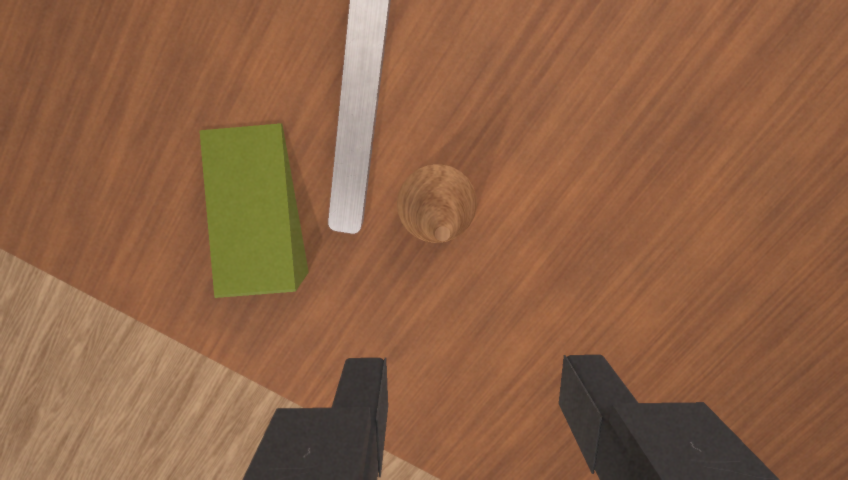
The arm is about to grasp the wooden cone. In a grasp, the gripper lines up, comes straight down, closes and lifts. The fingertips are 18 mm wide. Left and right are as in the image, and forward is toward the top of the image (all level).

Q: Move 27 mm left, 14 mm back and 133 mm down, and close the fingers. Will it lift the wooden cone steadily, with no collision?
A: No
